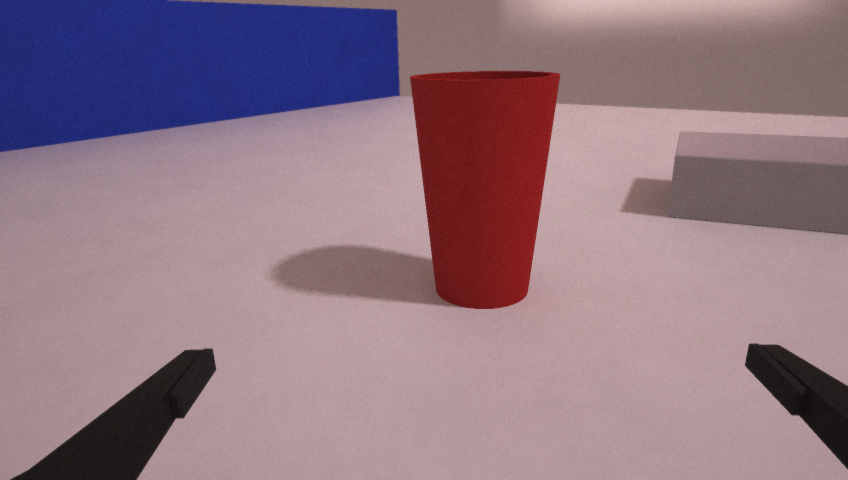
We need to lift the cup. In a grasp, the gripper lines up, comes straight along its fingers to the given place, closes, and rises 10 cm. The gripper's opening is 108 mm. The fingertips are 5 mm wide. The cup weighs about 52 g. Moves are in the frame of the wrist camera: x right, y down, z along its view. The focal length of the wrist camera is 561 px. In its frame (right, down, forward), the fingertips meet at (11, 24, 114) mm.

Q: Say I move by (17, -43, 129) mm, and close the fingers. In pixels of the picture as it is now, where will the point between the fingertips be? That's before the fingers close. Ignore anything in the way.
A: (487, 195)

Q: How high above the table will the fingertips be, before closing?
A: 48 mm

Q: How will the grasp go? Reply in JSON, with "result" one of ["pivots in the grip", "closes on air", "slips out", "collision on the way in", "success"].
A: {"result": "success"}

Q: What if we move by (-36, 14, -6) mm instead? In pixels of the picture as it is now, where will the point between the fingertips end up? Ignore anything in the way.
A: (295, 436)

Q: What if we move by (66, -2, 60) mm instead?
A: (670, 309)

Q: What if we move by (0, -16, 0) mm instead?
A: (476, 275)

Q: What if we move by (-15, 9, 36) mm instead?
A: (406, 363)

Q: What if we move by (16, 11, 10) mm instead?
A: (543, 395)

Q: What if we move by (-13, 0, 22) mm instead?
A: (413, 337)
